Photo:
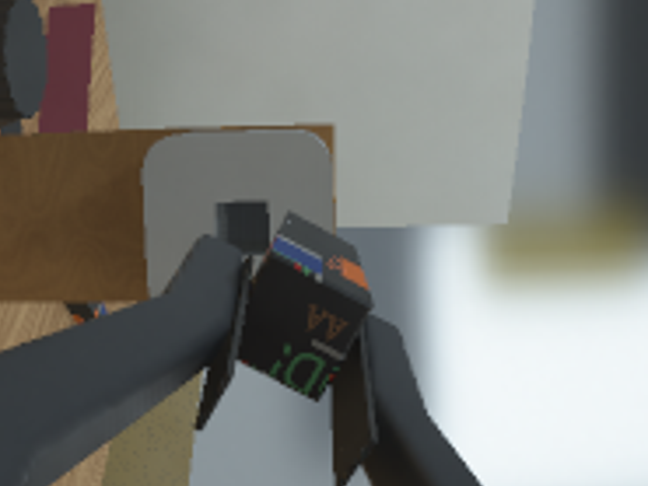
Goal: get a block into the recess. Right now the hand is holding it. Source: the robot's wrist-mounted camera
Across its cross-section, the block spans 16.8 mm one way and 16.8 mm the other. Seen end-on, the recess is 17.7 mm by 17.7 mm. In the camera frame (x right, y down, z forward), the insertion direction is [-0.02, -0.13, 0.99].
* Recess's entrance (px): (242, 228)
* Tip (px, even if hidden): (304, 260)
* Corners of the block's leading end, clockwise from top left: (290, 213), (351, 246), (318, 306), (257, 274)
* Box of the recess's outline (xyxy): [215, 201, 269, 255]
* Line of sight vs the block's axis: 9 degrees
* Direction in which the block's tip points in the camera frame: [-0.01, -0.09, 1.00]
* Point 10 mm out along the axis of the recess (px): (239, 232)
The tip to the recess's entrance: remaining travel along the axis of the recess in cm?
Can't tell exactly when looking along the axis: roughly 6.80 to 9.50 cm. A side view would help.
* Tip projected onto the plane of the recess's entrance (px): (308, 212)
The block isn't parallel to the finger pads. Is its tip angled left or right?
Right
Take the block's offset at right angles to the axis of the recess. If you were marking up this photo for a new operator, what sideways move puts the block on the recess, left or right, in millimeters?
Left, 21.7 mm
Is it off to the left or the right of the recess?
right
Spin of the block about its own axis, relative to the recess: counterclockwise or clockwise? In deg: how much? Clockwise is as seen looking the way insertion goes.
Clockwise, 30 degrees
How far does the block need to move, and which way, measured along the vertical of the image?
5.1 mm toward the bottom
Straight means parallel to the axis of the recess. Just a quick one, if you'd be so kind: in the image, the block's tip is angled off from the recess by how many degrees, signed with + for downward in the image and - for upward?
+2°
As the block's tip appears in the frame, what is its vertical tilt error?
Tip tilted down
